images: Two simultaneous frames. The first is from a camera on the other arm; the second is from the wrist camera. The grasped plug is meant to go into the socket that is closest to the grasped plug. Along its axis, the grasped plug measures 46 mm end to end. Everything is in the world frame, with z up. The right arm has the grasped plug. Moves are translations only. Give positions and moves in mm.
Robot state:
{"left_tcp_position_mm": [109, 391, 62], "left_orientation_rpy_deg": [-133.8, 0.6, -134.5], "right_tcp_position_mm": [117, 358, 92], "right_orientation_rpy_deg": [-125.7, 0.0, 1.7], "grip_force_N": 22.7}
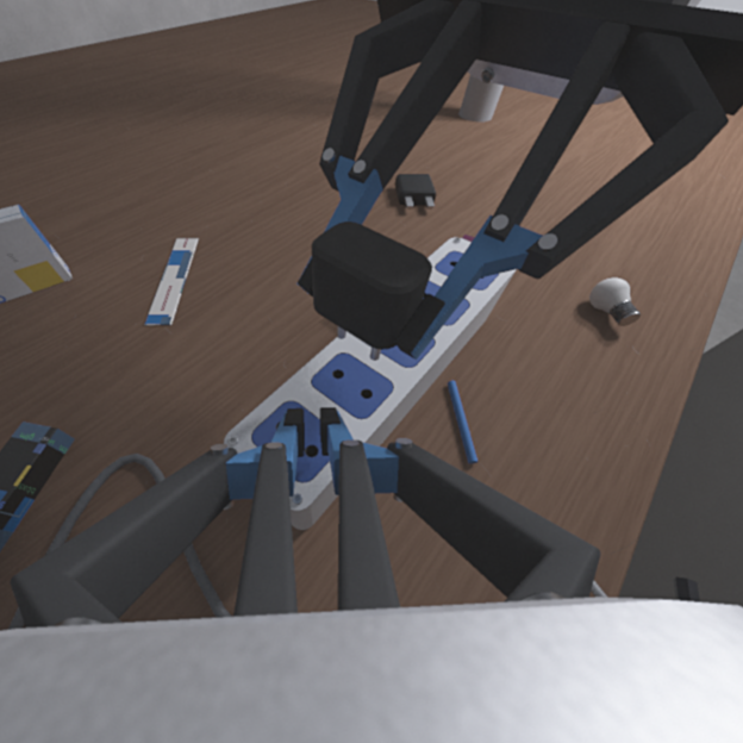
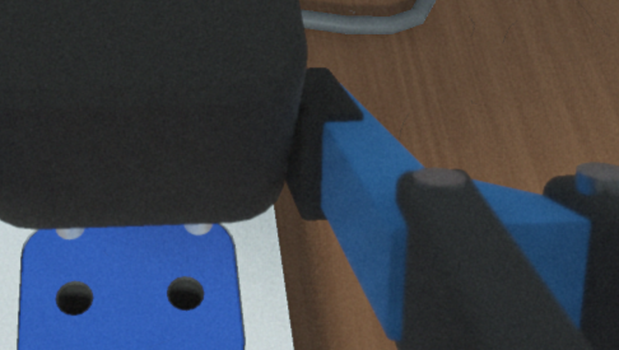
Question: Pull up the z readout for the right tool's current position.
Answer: 92

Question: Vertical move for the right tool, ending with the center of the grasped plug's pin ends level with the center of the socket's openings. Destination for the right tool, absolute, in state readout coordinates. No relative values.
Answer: [117, 358, 66]

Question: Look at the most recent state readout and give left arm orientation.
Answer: [-133.8, 0.6, -134.5]
